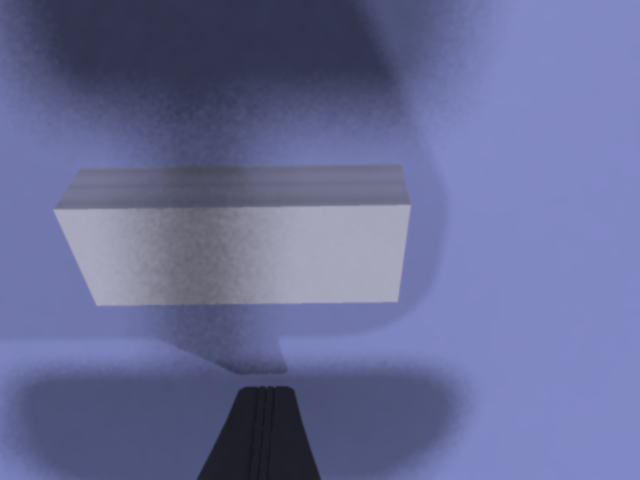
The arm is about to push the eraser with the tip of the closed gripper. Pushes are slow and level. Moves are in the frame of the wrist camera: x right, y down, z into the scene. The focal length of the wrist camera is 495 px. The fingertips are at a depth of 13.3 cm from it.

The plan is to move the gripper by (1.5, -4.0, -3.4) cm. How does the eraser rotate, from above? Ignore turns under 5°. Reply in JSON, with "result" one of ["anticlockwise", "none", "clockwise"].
{"result": "anticlockwise"}
